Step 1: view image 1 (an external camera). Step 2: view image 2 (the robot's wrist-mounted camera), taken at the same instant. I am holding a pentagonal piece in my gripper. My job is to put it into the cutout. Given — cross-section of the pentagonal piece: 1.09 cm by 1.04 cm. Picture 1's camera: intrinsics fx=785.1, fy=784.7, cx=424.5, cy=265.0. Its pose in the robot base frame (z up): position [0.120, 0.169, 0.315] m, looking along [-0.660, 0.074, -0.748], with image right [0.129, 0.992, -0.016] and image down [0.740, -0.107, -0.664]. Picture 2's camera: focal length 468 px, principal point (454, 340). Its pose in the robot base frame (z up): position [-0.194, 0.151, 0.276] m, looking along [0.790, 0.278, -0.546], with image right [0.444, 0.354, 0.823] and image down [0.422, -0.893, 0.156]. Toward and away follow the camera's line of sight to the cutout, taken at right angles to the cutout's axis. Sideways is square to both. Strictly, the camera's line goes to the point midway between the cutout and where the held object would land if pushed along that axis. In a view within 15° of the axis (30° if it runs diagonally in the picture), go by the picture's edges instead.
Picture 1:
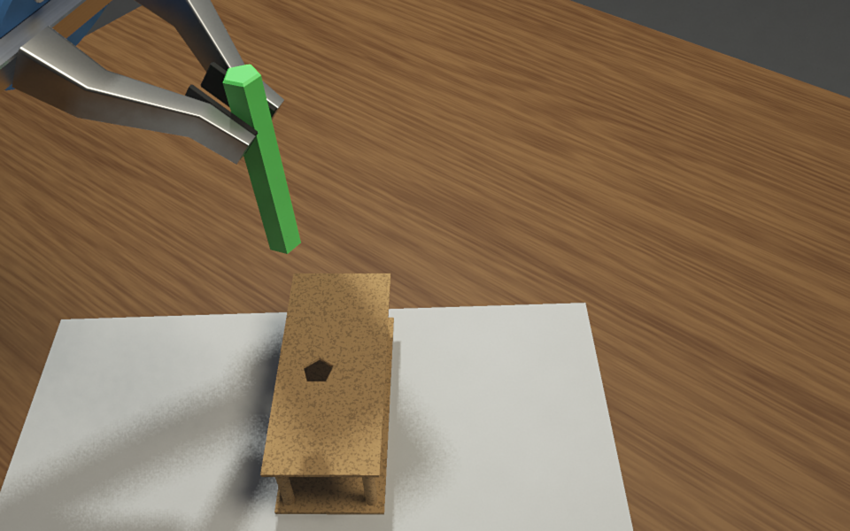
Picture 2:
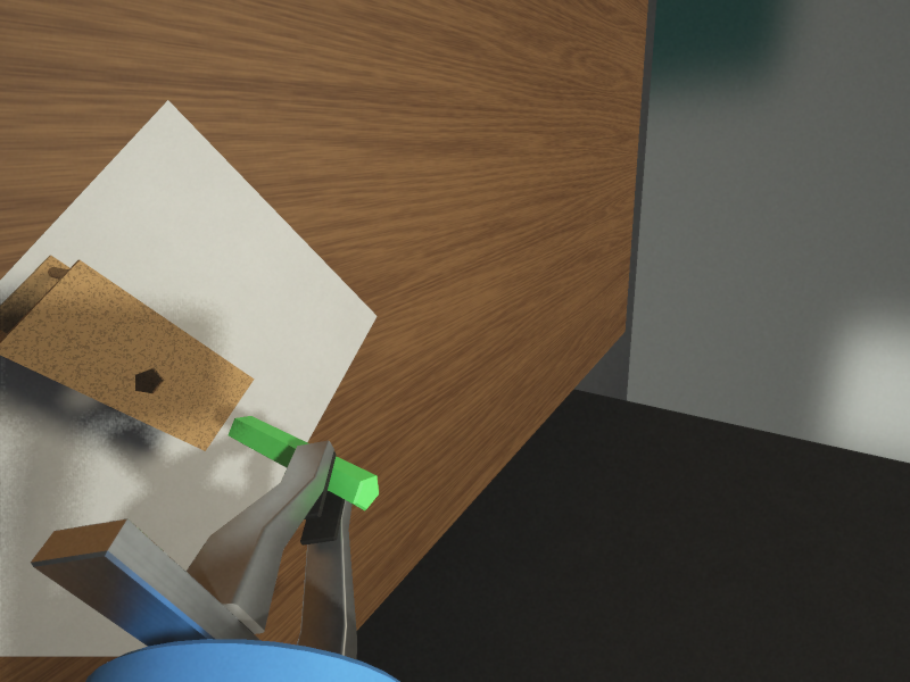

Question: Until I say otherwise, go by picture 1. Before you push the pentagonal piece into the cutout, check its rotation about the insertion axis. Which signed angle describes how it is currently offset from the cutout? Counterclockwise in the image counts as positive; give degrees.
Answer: -19.6°
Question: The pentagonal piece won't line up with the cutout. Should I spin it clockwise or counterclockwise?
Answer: Spin it 19.6° counterclockwise.
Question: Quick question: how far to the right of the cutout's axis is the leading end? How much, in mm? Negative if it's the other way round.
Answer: -1.9
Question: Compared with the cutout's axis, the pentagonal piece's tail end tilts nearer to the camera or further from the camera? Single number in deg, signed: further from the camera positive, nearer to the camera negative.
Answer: +0.9
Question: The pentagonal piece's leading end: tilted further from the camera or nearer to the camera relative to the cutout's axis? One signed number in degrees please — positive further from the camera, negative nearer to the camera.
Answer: -0.9
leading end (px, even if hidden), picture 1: (285, 244)
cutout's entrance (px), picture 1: (317, 370)
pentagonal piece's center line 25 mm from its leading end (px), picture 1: (271, 191)
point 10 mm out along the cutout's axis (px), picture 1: (314, 356)
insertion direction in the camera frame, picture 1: [0.02, 0.66, 0.75]
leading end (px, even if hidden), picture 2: (240, 428)
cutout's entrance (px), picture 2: (148, 381)
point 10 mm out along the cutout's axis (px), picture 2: (158, 386)
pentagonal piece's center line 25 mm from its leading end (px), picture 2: (279, 447)
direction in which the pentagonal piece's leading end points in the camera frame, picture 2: [-0.81, -0.18, 0.56]
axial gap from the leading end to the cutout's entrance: 78.9 mm
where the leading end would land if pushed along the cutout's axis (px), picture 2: (146, 385)
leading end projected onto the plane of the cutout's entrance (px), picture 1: (312, 370)
